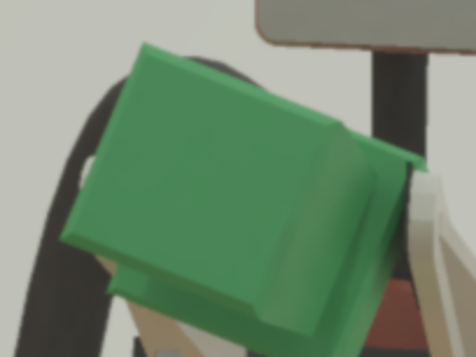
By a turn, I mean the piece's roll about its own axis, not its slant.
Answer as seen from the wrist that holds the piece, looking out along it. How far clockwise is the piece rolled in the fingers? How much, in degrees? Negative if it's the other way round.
-19
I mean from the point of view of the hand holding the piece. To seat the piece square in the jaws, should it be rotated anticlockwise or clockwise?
clockwise
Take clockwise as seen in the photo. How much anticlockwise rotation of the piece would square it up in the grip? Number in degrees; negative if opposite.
+19
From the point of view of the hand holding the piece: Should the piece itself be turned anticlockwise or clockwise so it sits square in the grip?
clockwise
